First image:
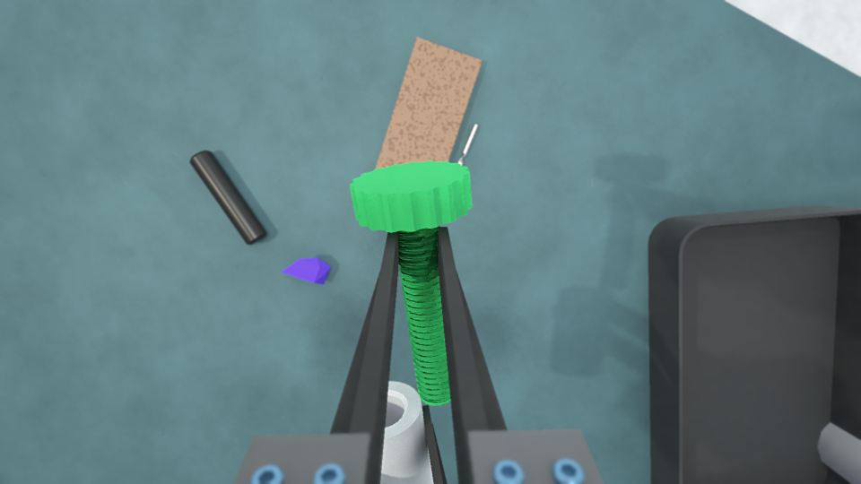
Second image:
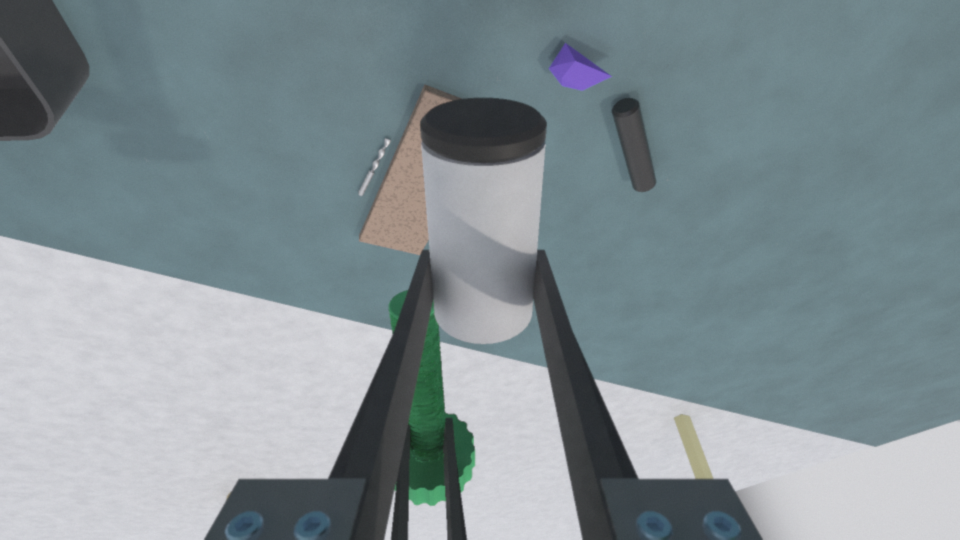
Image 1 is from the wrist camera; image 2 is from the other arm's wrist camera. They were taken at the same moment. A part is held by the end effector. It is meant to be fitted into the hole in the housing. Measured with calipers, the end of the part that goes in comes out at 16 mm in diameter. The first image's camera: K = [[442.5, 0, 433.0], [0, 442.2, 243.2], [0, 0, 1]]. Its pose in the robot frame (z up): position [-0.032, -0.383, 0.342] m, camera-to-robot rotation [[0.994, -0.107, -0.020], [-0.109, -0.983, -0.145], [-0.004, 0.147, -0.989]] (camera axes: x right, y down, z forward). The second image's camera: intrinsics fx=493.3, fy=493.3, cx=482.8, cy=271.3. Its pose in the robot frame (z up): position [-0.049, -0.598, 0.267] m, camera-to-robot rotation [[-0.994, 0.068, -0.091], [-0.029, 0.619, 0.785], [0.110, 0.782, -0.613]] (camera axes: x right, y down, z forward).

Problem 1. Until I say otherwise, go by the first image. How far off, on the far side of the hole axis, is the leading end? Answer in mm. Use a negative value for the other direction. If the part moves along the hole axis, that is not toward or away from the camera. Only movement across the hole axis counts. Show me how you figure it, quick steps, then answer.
The first image: leading end at (438, 392), hole at (382, 408)
The second image: leading end at (412, 303), hole at (483, 309)
Let g be the gap along the axis, d the offset away from the first image's camera, and s the offset to the right in the first image
s ≈ 22.6 mm
In the first image it looks 0.4 mm out along the axis: 0.74 g + 0.67 d - 0.06 s = 0.4
In the second image it looks -1.8 mm out along the axis: 0.75 g - 0.66 d - 0.02 s = -1.8
Solving: g = 0.3 mm, d = 2.3 mm
Answer: 2.3
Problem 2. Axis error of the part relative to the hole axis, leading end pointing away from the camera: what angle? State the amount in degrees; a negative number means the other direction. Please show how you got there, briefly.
If it were straight, the part would be seen about 48° from end-on
It's seen about 48° from end-on
Its back end leans 48 - 48 = 0°
Answer: 0
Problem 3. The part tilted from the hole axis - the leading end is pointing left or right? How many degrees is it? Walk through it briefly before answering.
Leading end at (438, 392)
50 mm back along its center line: (423, 283)
If it were straight, that would be at (423, 283)
The difference has a component of 0.0 px left
At about 2.81 px/mm, that's 0.0 / 2.81 = 0.0 mm
Its back end leans asin(0.0 / 50) = 0° that way
Answer: 0°
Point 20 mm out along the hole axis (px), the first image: (374, 367)
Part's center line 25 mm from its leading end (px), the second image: (418, 357)
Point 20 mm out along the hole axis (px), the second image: (483, 353)
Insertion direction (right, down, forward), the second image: [0.00, -0.80, -0.60]
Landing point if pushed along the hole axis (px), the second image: (412, 302)
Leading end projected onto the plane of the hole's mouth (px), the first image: (438, 392)
